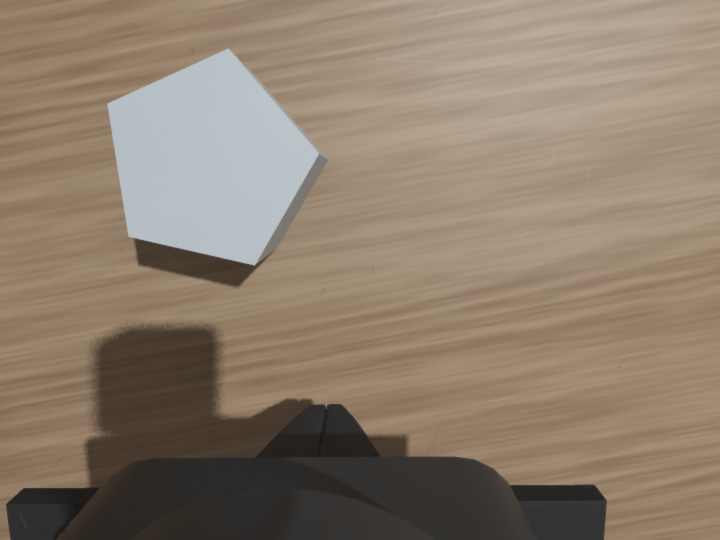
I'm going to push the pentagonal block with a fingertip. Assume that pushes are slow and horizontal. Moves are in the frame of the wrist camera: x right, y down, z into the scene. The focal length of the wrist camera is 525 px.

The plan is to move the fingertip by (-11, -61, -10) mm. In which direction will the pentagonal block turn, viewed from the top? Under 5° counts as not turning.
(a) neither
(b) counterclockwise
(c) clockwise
b
